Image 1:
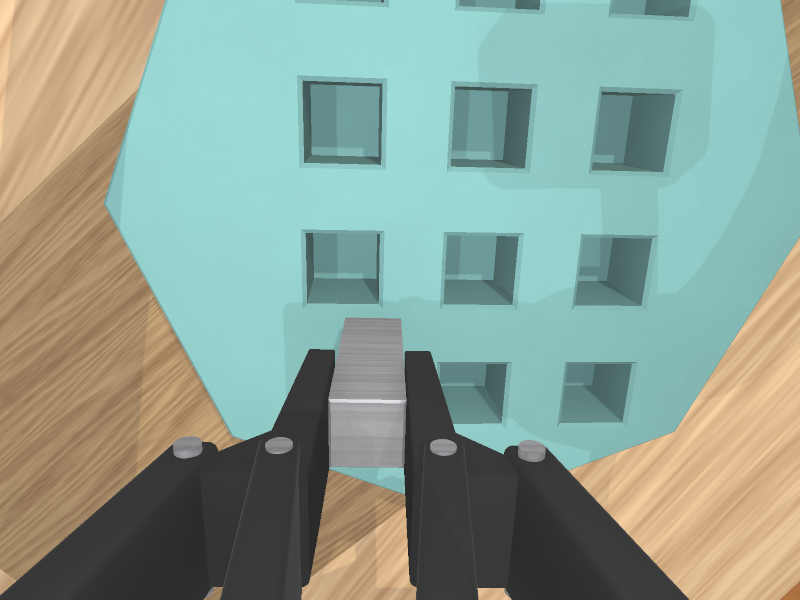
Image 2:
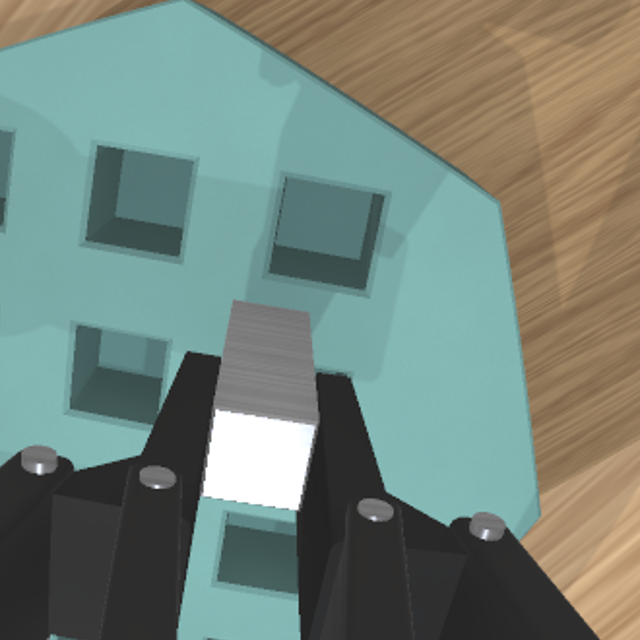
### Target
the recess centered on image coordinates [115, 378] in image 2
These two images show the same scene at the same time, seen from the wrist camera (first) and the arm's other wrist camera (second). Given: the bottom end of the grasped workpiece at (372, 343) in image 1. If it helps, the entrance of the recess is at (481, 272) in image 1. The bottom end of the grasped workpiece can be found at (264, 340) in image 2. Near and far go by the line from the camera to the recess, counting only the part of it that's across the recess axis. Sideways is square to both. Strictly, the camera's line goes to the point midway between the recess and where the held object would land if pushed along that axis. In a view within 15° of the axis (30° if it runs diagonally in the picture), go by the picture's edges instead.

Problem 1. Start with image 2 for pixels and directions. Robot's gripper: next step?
Swing the grasped workpiece's back end 3° left, pivoting on its tip. Shift the grasped workpiece 29.4 mm left and 28.7 mm farther from the camera. Then push it straight in.
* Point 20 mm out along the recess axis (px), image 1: (494, 289)
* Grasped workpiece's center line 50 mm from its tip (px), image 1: (367, 419)
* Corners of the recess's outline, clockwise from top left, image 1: (447, 236), (519, 237), (513, 306), (443, 305)
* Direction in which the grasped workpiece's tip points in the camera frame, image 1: [-0.03, -0.31, 0.95]
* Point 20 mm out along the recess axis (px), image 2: (96, 410)
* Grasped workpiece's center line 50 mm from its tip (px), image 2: (259, 441)
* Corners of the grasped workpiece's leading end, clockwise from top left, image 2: (235, 301), (306, 313), (293, 378), (224, 367)
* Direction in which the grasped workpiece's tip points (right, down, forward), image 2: [-0.03, -0.31, 0.95]
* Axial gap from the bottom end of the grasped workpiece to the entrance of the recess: 10.9 mm
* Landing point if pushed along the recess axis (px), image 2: (267, 325)
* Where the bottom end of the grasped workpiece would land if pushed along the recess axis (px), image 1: (372, 331)

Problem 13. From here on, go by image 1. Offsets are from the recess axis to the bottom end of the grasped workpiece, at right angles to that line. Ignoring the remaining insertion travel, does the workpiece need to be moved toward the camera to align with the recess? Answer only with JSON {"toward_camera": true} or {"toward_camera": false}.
{"toward_camera": true}

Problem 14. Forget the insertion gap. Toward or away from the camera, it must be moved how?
Toward the camera
